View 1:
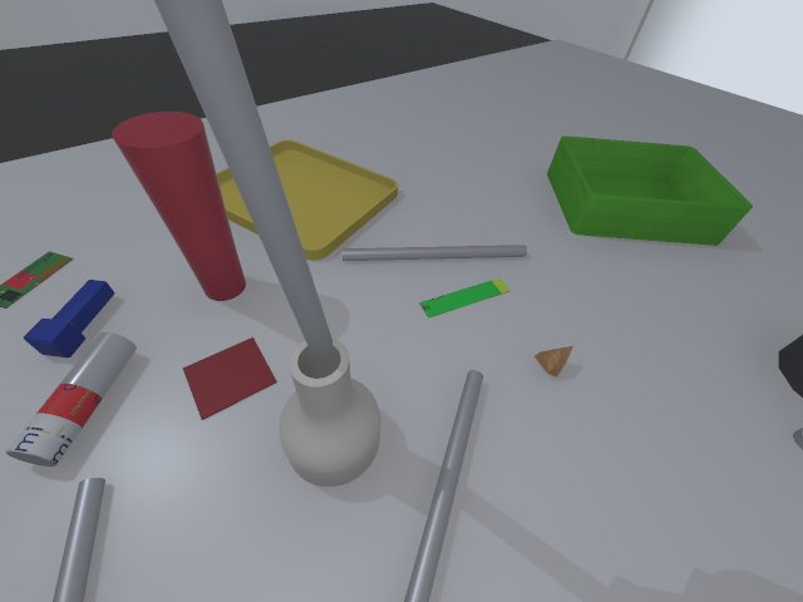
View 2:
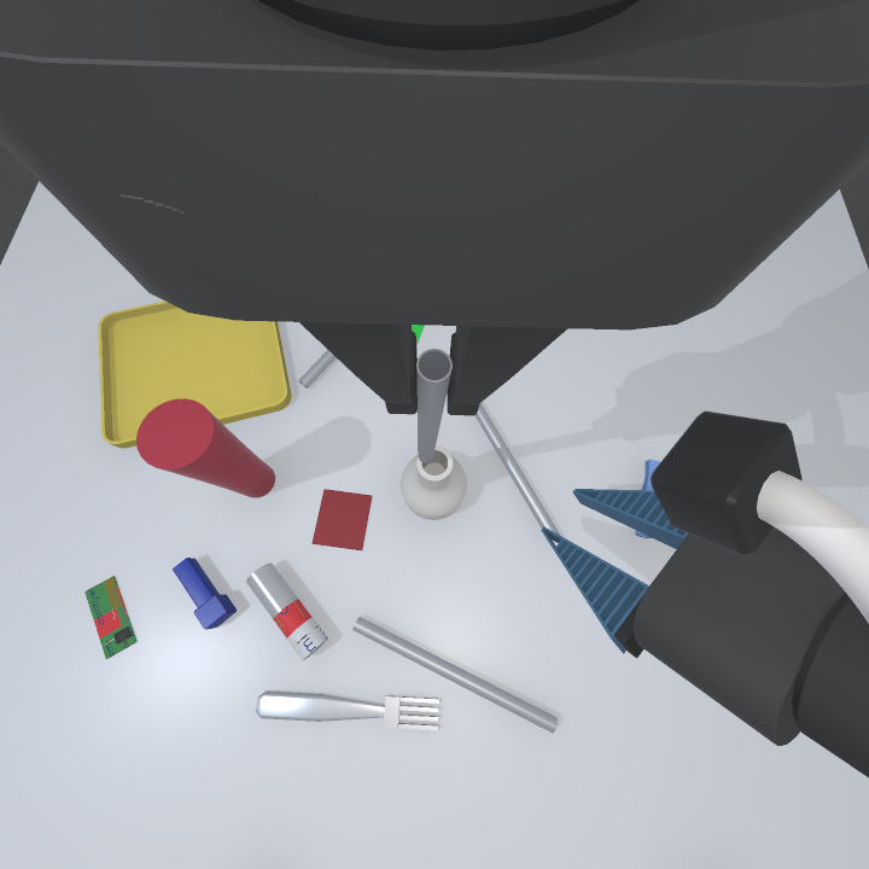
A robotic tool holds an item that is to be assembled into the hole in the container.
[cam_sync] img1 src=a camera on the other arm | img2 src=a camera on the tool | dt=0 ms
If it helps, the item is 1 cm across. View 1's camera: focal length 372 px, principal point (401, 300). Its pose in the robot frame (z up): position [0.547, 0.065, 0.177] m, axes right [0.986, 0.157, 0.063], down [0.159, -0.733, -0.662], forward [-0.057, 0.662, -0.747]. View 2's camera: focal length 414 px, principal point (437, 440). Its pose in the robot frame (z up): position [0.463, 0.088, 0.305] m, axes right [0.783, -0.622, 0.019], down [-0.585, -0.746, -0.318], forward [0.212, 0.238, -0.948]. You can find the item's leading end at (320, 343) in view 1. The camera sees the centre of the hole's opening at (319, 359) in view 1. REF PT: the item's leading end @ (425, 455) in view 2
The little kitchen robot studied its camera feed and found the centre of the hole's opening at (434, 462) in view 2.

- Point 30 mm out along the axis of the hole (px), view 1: (310, 311)
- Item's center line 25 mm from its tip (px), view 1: (307, 308)
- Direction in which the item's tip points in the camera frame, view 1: [0.01, 0.58, 0.81]
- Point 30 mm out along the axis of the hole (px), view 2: (435, 448)
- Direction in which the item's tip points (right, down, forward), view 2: [-0.04, 0.20, 0.98]
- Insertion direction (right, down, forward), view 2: [-0.02, 0.32, 0.95]
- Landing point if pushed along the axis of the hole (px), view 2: (425, 455)
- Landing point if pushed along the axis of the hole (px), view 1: (320, 344)

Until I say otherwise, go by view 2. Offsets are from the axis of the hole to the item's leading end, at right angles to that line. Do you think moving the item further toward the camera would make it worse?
No

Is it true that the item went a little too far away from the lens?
Yes

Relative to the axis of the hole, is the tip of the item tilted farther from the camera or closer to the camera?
Farther

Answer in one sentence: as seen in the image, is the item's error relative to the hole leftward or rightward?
Its error is leftward.

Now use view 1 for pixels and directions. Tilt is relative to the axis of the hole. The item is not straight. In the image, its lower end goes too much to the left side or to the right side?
right

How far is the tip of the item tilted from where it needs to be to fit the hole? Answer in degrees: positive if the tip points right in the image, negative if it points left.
+6°
